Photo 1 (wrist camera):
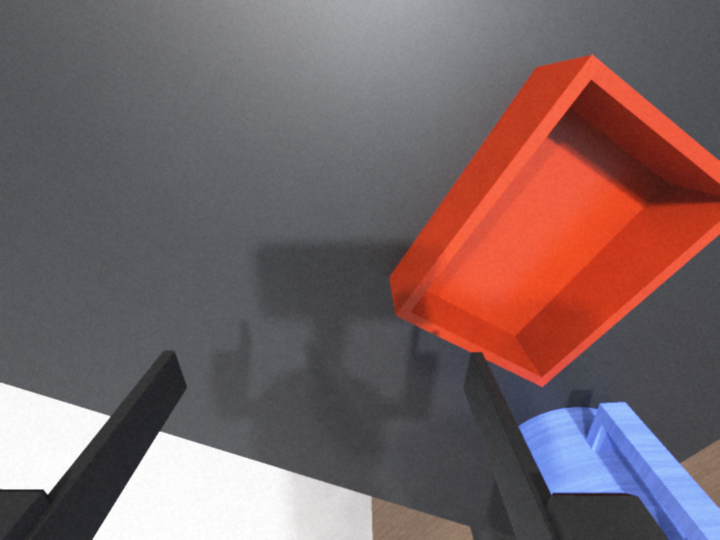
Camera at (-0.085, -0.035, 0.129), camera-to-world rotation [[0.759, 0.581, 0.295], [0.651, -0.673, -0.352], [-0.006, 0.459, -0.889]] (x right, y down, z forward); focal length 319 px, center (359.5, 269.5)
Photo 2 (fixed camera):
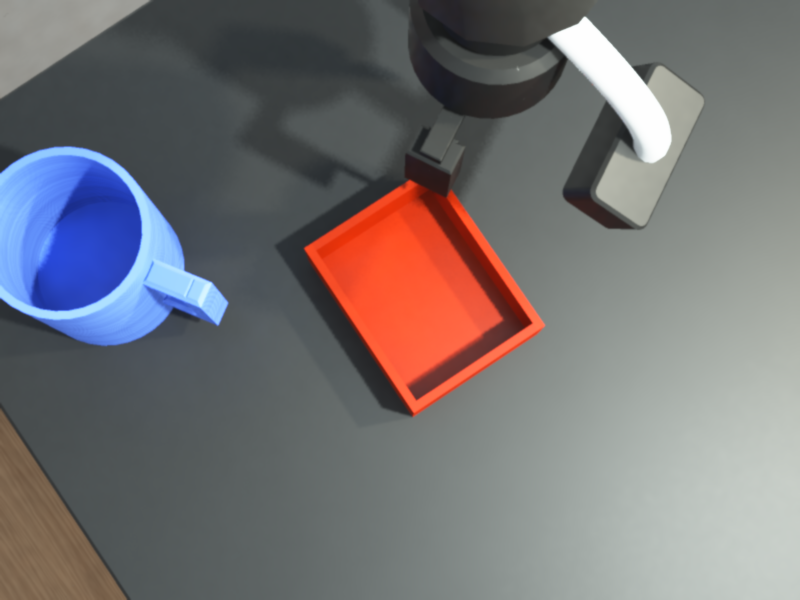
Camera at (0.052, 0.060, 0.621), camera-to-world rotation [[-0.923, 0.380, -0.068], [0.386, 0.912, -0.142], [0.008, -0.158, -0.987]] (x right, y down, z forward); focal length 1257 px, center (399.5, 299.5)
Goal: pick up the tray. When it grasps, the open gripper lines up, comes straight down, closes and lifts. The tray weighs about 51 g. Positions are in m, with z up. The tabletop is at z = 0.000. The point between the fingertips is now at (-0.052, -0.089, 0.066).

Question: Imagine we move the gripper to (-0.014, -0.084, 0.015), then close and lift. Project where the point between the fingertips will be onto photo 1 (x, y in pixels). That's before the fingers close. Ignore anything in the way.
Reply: (412, 320)

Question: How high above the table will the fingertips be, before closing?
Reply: 0.015 m

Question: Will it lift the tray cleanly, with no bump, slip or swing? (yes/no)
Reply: yes
